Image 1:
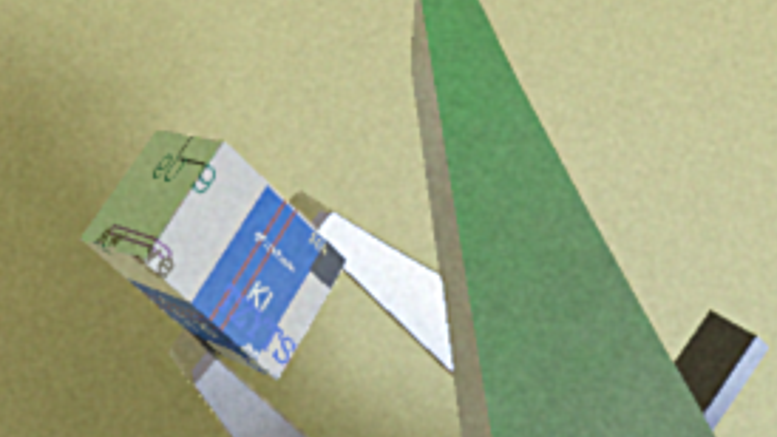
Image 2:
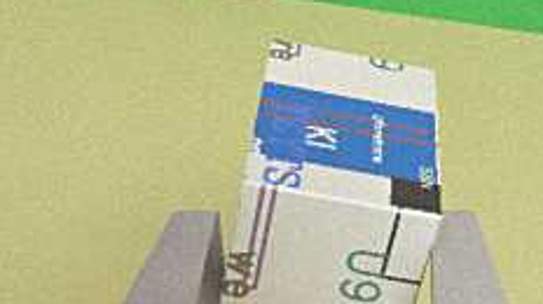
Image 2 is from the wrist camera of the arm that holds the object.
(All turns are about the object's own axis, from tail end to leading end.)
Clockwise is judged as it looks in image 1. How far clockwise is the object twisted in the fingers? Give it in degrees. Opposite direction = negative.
-12.7

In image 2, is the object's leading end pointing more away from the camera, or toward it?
Away

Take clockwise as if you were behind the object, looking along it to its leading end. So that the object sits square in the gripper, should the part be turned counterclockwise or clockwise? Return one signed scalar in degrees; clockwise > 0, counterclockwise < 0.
-12.7
